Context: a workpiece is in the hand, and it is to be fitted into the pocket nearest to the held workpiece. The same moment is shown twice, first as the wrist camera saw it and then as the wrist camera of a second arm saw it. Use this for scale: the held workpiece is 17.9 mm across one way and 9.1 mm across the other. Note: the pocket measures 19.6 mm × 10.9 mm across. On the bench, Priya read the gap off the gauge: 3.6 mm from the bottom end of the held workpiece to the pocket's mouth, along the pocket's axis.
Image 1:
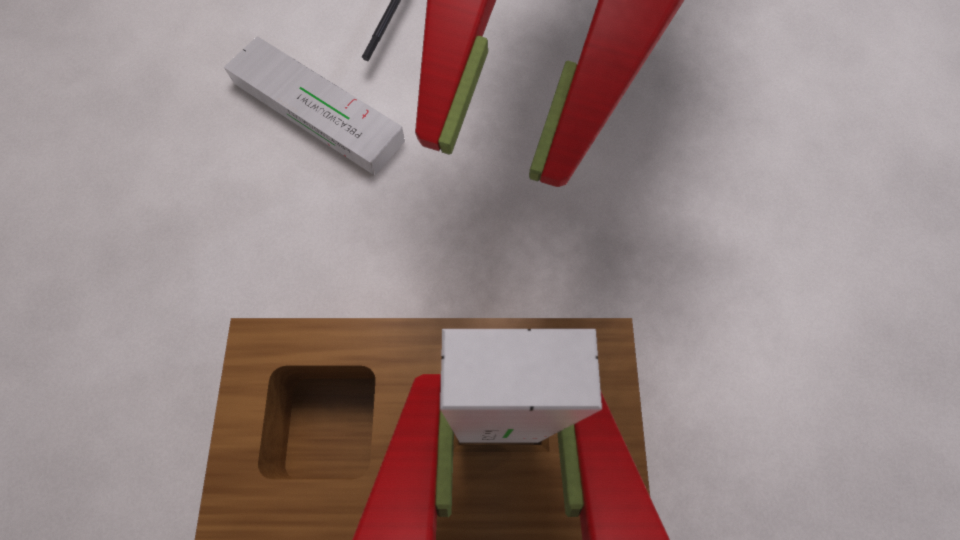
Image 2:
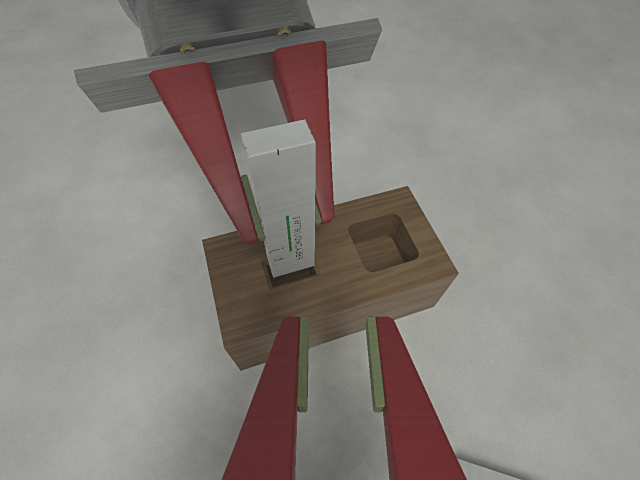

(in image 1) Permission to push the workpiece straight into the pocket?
Yes. It's lined up and straight, so push it straight in.
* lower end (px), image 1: (498, 421)
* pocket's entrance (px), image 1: (499, 420)
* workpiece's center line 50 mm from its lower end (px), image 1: (510, 391)
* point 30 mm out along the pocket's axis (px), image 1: (505, 405)
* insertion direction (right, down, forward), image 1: [0.00, 0.36, 0.93]
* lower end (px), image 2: (291, 262)
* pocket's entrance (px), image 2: (290, 267)
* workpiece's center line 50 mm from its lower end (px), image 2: (283, 186)
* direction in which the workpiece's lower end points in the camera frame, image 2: [-0.02, 0.52, 0.85]
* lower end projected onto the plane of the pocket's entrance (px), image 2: (291, 266)
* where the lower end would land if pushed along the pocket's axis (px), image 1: (498, 422)
